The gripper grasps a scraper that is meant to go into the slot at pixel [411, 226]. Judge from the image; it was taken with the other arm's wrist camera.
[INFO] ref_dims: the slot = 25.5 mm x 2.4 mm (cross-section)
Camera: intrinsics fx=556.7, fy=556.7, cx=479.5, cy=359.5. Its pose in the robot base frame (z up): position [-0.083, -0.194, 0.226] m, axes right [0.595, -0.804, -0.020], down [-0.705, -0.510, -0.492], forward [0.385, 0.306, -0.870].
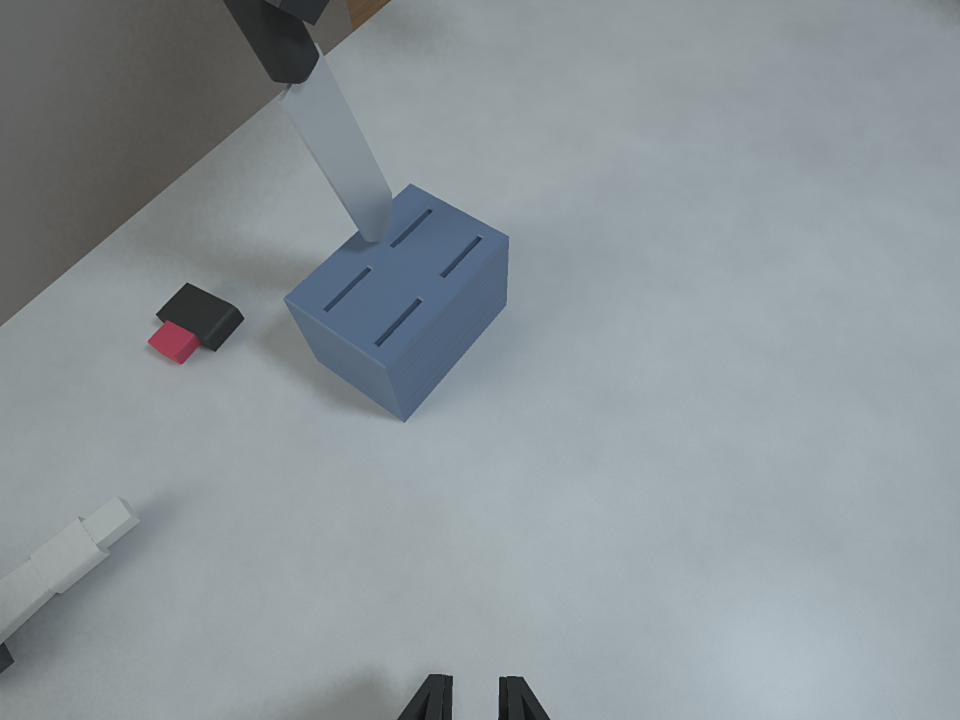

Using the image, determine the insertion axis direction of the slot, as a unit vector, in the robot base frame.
[0.00, 0.00, -1.00]

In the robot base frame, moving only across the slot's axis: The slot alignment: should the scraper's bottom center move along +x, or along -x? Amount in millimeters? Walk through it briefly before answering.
Move right ≈ 10.5 mm, along [0.76, -0.65, 0.00]
Move to the far side ≈ 1.3 mm, along [0.65, 0.76, 0.00]
x: 10.5 × 0.76 + 1.3 × 0.65 = 8.8 mm
=> +x, 8.8 mm

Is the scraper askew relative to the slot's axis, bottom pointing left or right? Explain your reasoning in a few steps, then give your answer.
Bottom at (386,229)
50 mm back along its center line: (333,135)
If it were straight, that would be at (361,126)
The difference has a component of 29.3 px left
At about 3.01 px/mm, that's 29.3 / 3.01 = 9.7 mm
Its tail end leans asin(9.7 / 50) = 11° that way, so its bottom points right
=> right

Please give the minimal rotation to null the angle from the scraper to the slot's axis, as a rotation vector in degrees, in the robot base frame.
[6, 9, 0]

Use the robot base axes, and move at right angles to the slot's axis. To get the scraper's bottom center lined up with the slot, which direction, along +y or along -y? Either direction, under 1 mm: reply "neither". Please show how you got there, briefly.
Move right ≈ 10.5 mm, along [0.76, -0.65, 0.00]
Move to the far side ≈ 1.3 mm, along [0.65, 0.76, 0.00]
y: 10.5 × -0.65 + 1.3 × 0.76 = -5.8 mm
=> -y

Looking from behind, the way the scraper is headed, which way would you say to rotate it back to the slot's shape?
Clockwise.
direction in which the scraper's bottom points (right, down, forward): [0.20, 0.42, 0.88]
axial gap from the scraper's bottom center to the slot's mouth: 2.6 mm
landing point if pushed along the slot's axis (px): (387,233)
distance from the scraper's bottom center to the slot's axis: 10.6 mm
